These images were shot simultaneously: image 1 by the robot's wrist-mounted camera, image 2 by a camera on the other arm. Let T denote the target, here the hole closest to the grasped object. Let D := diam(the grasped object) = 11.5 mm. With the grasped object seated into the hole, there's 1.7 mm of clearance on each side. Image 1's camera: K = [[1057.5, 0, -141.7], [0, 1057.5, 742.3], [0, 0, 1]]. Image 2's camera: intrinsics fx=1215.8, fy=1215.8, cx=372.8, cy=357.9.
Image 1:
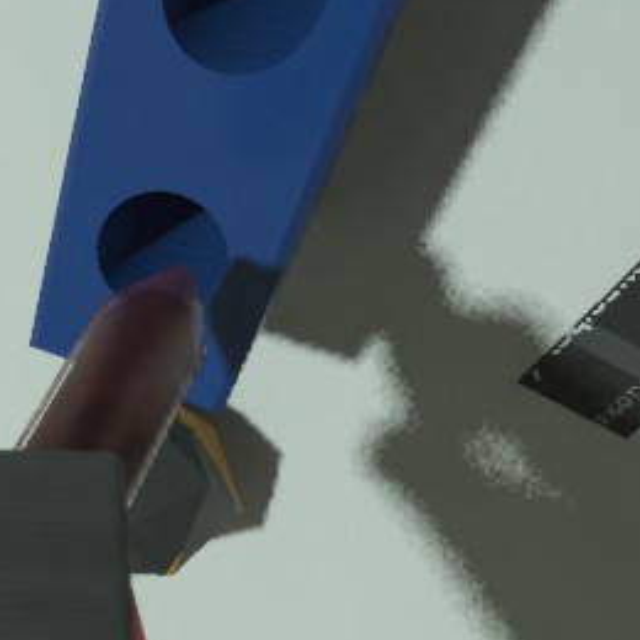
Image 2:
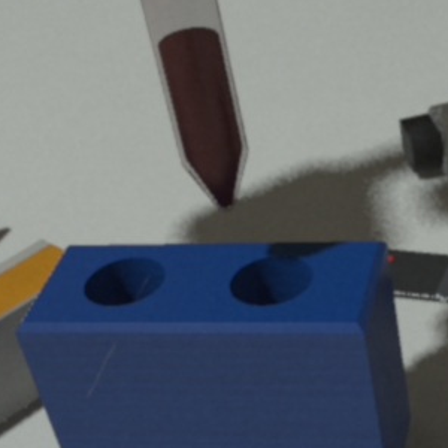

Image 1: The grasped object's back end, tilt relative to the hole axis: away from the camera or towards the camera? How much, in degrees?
0 degrees
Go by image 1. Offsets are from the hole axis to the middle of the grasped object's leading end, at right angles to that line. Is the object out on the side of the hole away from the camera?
No
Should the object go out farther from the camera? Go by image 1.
Yes
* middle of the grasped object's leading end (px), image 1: (181, 279)
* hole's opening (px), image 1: (160, 256)
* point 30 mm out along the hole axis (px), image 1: (63, 426)
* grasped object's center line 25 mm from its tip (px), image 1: (92, 438)
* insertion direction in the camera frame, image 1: [0.45, -0.77, 0.45]
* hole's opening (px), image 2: (271, 280)
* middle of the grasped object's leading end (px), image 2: (226, 207)
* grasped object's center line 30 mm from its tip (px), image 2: (189, 46)
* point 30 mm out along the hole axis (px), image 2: (238, 128)
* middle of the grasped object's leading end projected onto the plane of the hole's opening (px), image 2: (240, 265)
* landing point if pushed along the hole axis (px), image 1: (217, 212)
